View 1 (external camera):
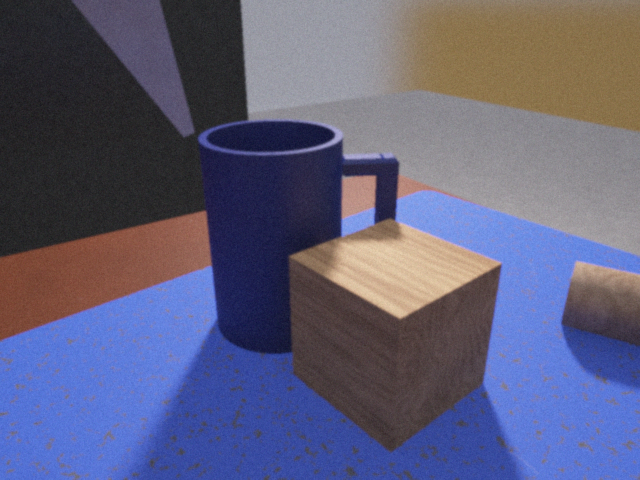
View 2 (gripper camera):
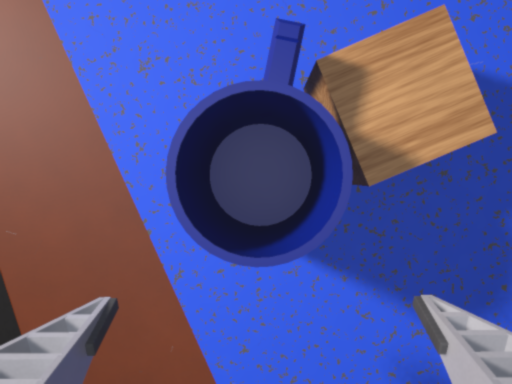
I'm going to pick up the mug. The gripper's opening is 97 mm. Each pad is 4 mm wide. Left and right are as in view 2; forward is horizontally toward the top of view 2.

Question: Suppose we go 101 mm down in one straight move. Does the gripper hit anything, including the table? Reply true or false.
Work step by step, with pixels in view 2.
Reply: Path of the gripper's tip: (264, 301) to (264, 248)
Height above the table: 119 mm to 18 mm
Nothing is in the way.
Answer: false
